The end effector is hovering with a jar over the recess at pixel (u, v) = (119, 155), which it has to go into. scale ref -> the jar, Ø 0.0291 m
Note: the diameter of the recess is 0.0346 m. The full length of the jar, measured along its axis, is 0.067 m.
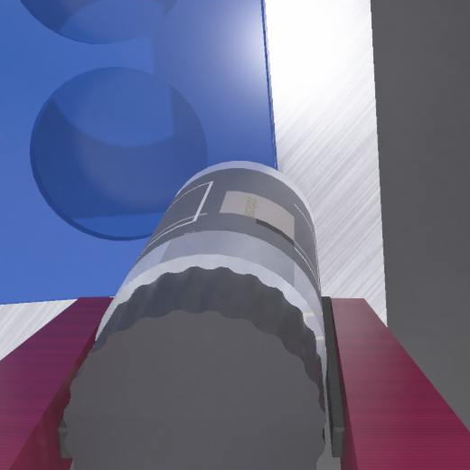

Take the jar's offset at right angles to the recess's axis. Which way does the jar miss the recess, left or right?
right

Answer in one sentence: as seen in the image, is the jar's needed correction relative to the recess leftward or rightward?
Its needed correction is leftward.

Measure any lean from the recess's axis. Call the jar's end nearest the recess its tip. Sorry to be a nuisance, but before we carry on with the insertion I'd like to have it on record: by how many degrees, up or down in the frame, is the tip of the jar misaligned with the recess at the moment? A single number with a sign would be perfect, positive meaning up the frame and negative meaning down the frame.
+3°

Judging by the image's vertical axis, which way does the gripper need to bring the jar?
Up
